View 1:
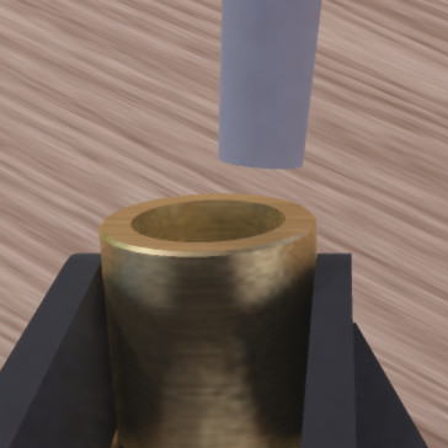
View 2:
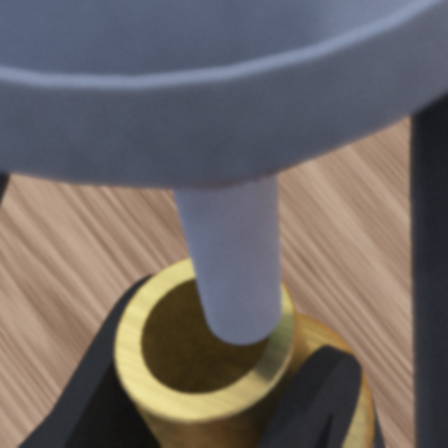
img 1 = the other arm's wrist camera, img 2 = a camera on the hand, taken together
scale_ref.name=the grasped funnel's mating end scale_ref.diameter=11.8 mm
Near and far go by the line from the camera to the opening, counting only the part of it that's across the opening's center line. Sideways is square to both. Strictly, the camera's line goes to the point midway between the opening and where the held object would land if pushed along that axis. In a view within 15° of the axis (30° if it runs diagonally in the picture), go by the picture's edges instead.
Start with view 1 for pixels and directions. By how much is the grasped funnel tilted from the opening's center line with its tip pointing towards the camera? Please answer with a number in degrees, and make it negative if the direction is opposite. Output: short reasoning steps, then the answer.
If it were straight, the grasped funnel would be seen about 77° from end-on
It's seen about 81° from end-on
Its rear end leans 81 - 77 = 4° away from the camera, so its tip points towards the camera
Final answer: 4

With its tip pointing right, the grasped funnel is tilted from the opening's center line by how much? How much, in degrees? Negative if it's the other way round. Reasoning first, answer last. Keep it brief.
Tip at [260, 161]
10 mm back along its center line: [267, 70]
If it were straight, that would be at [257, 70]
The difference has a component of 9.7 px right
At about 9.28 px/mm, that's 9.7 / 9.28 = 1.0 mm
Its rear end leans asin(1.0 / 10) = 6° that way, so its tip points left
Final answer: -6

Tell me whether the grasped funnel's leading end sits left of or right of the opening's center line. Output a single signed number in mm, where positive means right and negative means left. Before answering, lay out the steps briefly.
Tip at [260, 161], opening at [208, 219]
Gap along the axis ≈ 6.0 mm
Pushed straight in, it lands at [262, 213]
Its miss has a component of 53.9 px right
Scale that way ≈ 8.98 px/mm
Offset = 53.9 / 8.98 = 6.0 mm
Final answer: 6.0

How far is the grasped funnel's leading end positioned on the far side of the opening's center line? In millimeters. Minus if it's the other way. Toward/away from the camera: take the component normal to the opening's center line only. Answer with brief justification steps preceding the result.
View 1: tip at [260, 161], opening at [208, 219]
View 2: tip at [244, 310], opening at [205, 332]
Let g be the gap along the axis, d the offset away from view 1's camera, and s the offset to the right in view 1
s ≈ 6.0 mm
In view 1 it looks 6.2 mm out along the axis: 0.96 g + 0.27 d - 0.01 s = 6.2
In view 2 it looks 5.4 mm across the axis (right is positive): 0.73 d + 0.69 s = 5.4
Solving: g = 6.0 mm, d = 1.7 mm
Final answer: 1.7
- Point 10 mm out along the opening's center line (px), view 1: [204, 130]
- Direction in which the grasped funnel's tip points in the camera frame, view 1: [-0.10, 0.96, 0.27]
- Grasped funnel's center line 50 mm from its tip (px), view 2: [204, 45]
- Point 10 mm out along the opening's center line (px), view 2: [187, 295]
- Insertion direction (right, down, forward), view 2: [0.09, 0.62, 0.78]
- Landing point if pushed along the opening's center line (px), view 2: [253, 332]

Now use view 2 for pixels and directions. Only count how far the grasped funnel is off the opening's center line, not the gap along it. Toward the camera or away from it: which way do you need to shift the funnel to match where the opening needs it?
Away

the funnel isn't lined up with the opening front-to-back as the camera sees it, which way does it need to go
back, away from the camera
